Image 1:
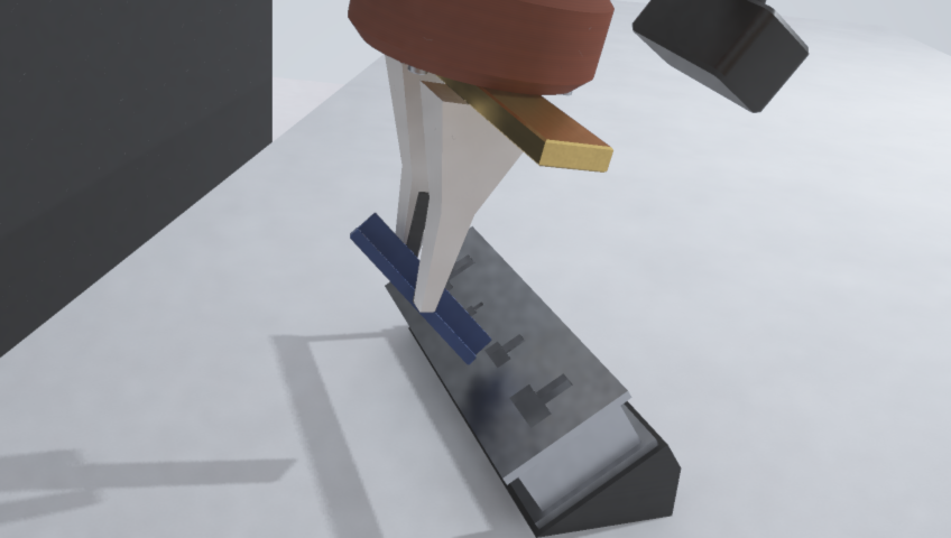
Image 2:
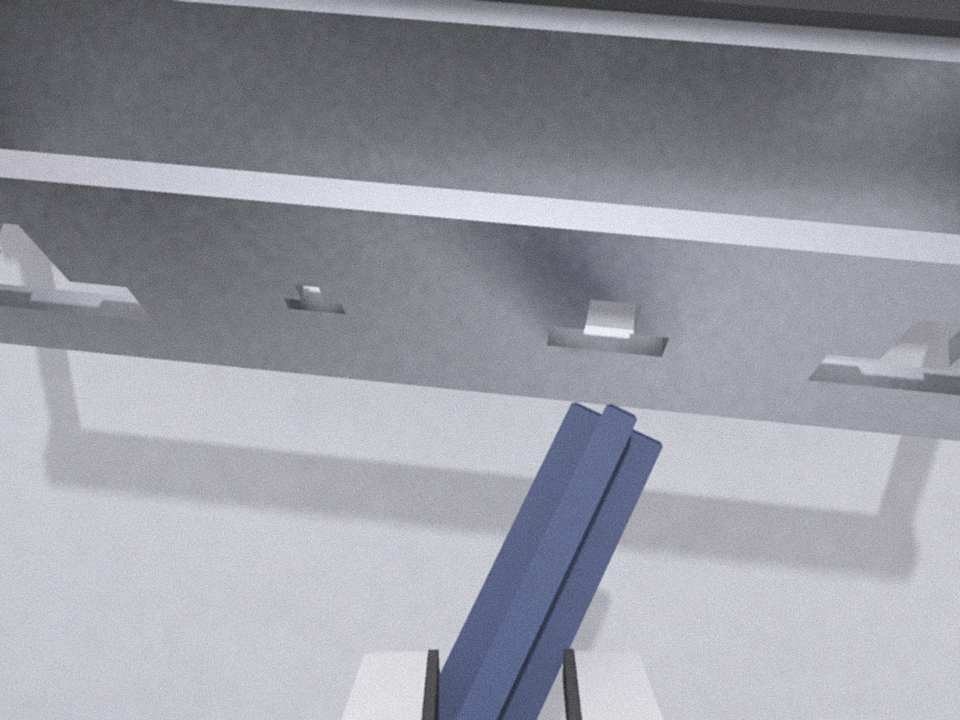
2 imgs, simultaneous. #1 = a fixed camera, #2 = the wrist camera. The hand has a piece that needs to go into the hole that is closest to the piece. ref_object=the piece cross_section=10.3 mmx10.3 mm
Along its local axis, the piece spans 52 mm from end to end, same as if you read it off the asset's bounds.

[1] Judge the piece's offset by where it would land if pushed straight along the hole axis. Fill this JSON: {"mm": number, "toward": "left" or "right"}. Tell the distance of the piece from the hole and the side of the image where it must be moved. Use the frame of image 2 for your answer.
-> {"mm": 1.6, "toward": "left"}

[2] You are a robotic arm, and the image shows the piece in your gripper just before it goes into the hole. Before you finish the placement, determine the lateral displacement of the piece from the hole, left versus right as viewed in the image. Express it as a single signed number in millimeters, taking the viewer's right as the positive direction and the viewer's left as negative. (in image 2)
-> +1.6 mm

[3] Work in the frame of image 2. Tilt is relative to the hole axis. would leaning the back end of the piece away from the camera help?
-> no

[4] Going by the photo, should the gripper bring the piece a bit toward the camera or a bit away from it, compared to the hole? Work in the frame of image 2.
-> A bit toward the camera, 7.7 mm.

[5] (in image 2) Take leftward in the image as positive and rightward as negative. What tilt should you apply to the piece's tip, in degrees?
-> 21°

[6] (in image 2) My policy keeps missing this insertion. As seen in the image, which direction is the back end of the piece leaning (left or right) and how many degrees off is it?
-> Left, 21 degrees

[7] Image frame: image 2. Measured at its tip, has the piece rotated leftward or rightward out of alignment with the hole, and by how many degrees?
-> Rightward, 21°
